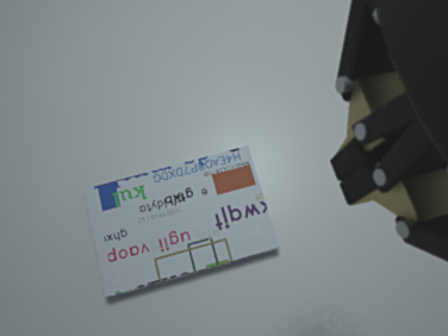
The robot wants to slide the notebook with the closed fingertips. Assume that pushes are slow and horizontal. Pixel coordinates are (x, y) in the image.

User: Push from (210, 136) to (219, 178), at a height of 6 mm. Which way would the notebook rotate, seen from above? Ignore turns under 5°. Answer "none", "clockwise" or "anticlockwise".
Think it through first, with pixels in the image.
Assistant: In the image, it goes mostly down.
The center of mass is at (181, 219).
The push's line passes right of the center of mass.
Pushing down, right of the center of mass, turns it clockwise.
Answer: clockwise
